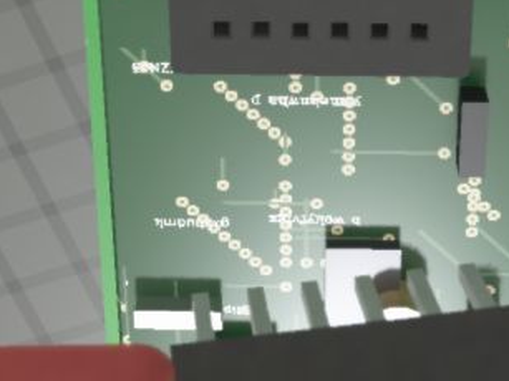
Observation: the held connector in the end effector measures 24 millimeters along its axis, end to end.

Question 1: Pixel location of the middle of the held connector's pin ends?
(335, 285)
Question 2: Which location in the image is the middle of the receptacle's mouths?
(320, 30)
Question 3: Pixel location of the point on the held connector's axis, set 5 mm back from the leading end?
(352, 335)
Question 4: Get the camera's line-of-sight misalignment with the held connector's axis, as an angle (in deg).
36°
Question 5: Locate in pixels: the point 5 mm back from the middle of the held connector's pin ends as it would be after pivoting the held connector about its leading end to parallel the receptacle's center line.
(336, 345)
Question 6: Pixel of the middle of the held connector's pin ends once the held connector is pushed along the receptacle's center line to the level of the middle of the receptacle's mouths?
(333, 40)
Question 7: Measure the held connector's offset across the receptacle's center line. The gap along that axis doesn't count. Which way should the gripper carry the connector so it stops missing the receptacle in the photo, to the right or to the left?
It should carry it to the left.
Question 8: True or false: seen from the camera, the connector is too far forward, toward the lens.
False
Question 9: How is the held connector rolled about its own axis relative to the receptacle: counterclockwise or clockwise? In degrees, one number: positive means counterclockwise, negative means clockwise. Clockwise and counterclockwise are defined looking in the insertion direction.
0
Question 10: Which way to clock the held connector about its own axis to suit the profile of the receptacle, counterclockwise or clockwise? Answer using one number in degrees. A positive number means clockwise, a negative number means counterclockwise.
0
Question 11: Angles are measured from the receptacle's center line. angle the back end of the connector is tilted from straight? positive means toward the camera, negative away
+8°
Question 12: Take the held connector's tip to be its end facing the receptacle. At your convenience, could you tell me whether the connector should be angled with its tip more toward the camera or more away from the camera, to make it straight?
Toward
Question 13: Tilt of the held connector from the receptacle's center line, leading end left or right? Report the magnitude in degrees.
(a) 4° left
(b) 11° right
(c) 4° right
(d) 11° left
d
